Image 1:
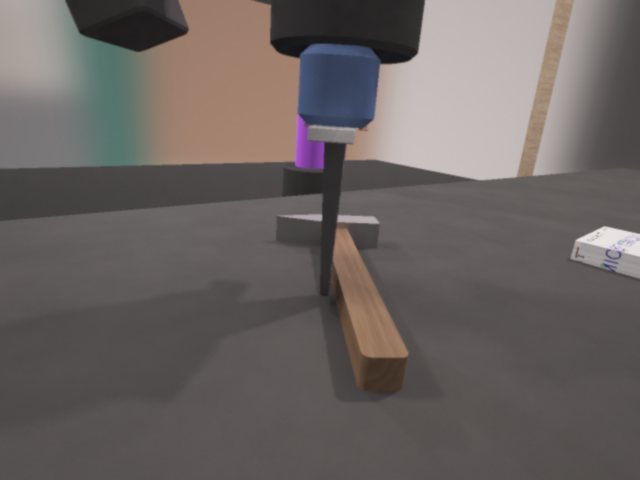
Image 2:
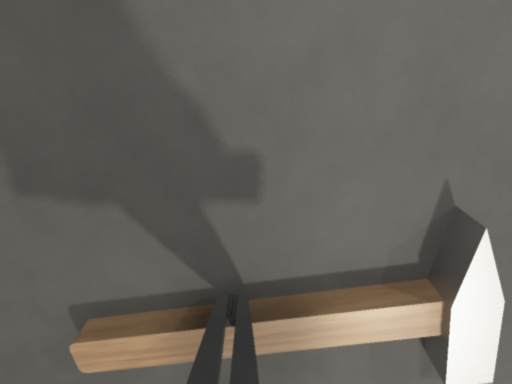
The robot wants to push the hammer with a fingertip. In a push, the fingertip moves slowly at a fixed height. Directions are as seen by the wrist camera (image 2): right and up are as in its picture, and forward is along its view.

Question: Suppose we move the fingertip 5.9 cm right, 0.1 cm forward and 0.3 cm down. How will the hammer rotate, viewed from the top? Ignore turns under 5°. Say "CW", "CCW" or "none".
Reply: CCW

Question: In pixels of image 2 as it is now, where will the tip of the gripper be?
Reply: (350, 303)
